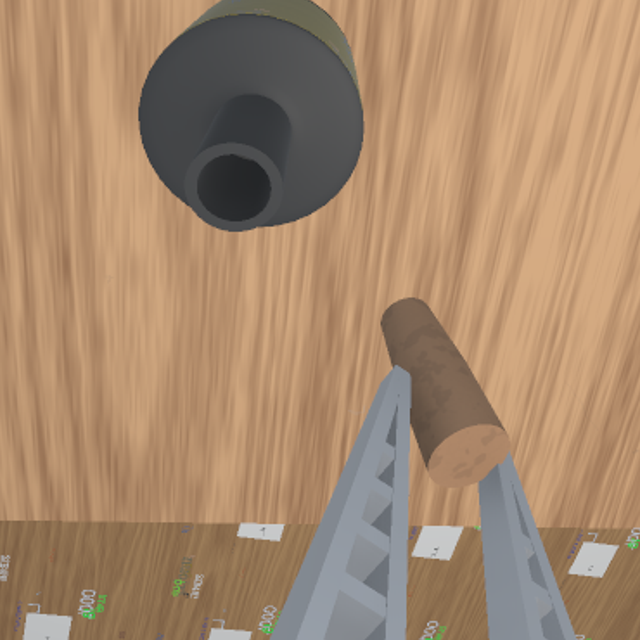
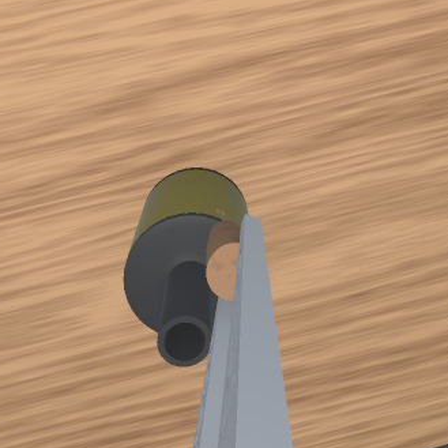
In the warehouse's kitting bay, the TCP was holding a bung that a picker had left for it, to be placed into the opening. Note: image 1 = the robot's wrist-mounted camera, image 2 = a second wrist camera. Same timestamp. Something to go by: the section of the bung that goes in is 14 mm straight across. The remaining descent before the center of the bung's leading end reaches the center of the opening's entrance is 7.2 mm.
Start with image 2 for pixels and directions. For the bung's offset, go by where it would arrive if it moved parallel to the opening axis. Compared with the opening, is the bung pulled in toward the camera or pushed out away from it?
Pulled in
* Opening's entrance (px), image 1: [234, 188]
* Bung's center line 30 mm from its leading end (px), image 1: [455, 425]
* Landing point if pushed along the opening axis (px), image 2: [225, 227]
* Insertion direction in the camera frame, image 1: [-0.12, -0.38, 0.92]
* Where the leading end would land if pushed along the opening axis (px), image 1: [402, 300]
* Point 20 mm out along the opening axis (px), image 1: [220, 231]
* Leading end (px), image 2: [225, 237]
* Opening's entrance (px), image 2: [184, 341]
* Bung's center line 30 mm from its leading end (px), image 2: [232, 263]

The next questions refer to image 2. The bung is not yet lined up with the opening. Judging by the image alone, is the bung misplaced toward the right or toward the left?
Toward the right

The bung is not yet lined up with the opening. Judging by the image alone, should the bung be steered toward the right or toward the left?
Toward the left

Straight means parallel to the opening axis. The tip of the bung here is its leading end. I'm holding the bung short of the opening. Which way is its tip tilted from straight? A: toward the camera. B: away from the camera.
B

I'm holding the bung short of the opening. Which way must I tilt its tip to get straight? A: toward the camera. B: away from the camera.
A
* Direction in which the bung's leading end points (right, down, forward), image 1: [-0.30, -0.48, 0.83]

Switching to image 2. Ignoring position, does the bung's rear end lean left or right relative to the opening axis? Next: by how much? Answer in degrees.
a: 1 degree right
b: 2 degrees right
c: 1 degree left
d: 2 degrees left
b

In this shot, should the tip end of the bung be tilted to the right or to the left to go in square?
It should be tilted to the right.
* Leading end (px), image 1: [405, 318]

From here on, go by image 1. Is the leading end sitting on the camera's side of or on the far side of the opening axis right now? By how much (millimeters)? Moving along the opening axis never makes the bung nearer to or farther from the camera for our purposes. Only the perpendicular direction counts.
Far side, 27 mm

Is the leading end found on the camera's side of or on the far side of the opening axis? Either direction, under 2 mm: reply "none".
Far side
